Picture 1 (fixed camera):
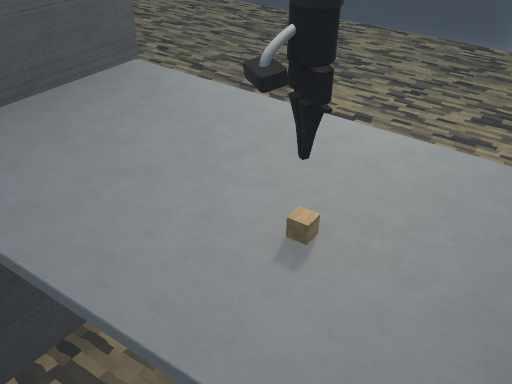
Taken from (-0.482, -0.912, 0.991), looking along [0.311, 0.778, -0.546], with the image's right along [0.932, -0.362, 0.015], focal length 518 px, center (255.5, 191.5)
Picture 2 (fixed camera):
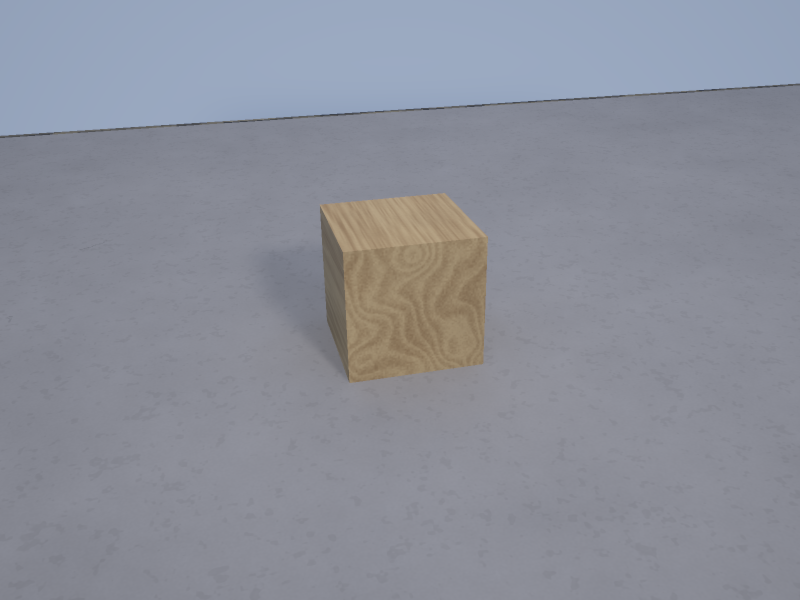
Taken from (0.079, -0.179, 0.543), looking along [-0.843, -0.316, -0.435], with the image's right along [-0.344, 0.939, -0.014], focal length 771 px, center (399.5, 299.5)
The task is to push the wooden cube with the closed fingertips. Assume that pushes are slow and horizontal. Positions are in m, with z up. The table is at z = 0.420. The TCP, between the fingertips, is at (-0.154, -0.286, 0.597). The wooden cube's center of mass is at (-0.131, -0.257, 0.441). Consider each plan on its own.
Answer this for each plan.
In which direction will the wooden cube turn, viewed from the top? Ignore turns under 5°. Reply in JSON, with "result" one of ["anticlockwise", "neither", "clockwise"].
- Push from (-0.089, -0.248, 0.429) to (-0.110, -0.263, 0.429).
{"result": "clockwise"}
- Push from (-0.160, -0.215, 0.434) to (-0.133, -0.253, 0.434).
{"result": "neither"}
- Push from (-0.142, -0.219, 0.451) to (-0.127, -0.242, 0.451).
{"result": "clockwise"}
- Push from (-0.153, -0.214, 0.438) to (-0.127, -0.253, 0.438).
{"result": "clockwise"}
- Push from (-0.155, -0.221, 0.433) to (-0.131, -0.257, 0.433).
{"result": "neither"}
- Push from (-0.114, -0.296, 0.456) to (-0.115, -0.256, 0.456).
{"result": "anticlockwise"}
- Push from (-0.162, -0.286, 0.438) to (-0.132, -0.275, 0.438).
{"result": "anticlockwise"}
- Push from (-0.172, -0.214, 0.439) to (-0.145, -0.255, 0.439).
{"result": "anticlockwise"}
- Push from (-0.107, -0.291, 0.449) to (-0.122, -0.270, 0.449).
{"result": "neither"}
